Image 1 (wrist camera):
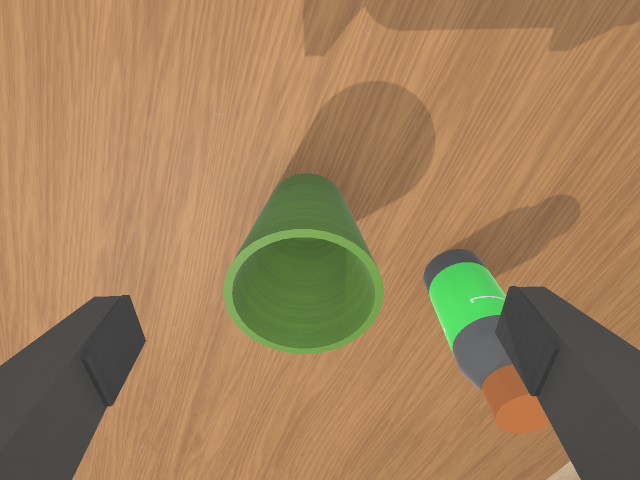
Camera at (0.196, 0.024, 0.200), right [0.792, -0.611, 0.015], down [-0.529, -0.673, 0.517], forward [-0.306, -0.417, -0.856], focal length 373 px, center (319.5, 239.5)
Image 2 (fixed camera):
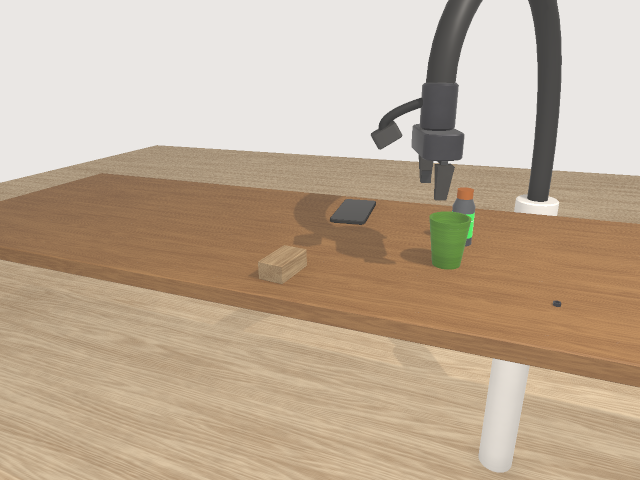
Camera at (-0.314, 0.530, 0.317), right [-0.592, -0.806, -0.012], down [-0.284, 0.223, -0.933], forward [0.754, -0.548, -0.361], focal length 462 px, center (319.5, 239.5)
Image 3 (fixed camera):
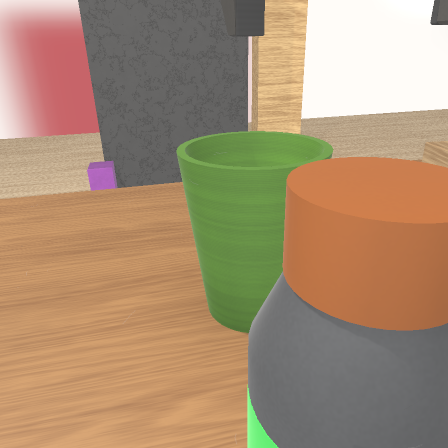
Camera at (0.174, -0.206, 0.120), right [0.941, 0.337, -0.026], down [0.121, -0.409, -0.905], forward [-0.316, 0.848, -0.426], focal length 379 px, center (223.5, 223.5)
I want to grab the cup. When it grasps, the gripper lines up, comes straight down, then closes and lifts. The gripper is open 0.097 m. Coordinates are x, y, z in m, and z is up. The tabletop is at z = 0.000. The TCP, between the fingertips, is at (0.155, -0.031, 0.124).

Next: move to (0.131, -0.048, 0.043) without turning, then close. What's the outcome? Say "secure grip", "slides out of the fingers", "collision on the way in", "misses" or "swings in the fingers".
secure grip
